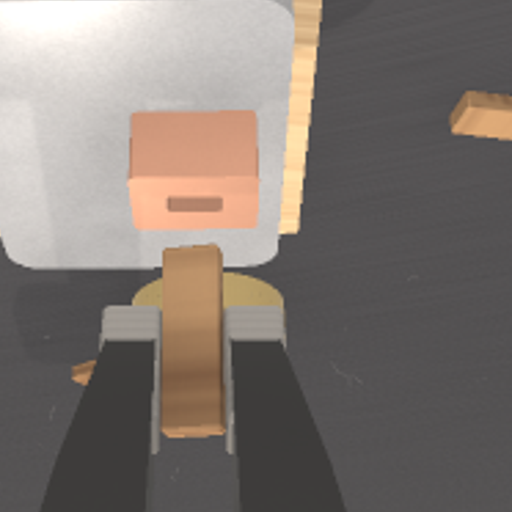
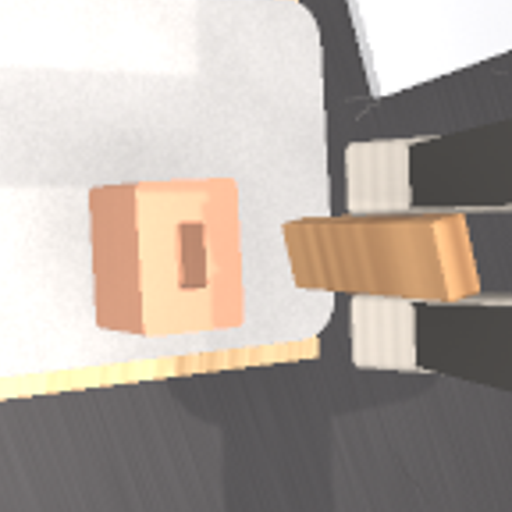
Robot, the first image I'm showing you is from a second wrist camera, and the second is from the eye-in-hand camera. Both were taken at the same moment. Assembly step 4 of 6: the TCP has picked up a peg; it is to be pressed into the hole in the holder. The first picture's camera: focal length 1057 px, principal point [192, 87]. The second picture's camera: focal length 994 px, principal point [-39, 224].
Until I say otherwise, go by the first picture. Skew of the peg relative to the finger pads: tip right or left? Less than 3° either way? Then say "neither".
neither
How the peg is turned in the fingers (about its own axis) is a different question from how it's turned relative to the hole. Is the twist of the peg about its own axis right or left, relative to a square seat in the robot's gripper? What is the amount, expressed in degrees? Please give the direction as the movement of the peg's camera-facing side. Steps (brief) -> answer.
Across its tip, its midline runs from [168, 252] to [217, 247]
Square in the fingers, that would run from [167, 250] to [218, 249]
So it's rolled about 13° left
Answer: Left, 13°
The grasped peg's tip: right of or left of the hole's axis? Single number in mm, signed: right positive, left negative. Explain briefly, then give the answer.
Tip at [192, 249], hole at [194, 204]
Gap along the axis ≈ 12.9 mm
Pushed straight in, it lands at [192, 178]
Its miss has a component of 2.0 px left
Scale that way ≈ 6.1 px/mm
Offset = 2.0 / 6.1 = 0.3 mm
Answer: -0.3
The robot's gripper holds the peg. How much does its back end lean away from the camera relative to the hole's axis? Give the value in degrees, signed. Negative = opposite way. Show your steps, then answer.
If it were straight, the peg would be seen about 61° from end-on
It's seen about 67° from end-on
Its back end leans 67 - 61 = 6° away from the camera, so its tip points toward the camera
Answer: +6
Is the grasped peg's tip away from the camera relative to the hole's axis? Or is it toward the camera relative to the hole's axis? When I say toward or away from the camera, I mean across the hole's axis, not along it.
Toward
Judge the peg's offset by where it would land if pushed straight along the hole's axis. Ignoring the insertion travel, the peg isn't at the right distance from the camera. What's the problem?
It's too close to the camera.
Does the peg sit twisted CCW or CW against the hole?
It sits twisted 11° CCW.
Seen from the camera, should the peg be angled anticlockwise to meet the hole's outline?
No
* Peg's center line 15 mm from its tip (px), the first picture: [193, 345]
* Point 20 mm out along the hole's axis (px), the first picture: [194, 315]
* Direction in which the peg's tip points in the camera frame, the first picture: [0.00, -0.85, 0.53]
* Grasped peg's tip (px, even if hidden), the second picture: [299, 252]
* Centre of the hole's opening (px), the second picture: [191, 255]
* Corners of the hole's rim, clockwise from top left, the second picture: [174, 223], [203, 221], [207, 287], [178, 290]
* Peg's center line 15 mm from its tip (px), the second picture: [377, 255]
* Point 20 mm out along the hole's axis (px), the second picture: [287, 258]
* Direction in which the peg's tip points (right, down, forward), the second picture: [-0.27, 0.01, 0.96]
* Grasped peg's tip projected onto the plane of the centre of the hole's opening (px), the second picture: [238, 251]
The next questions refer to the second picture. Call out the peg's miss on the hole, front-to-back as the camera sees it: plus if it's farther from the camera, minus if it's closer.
+7.8 mm
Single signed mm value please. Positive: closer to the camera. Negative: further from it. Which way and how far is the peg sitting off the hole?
-7.8
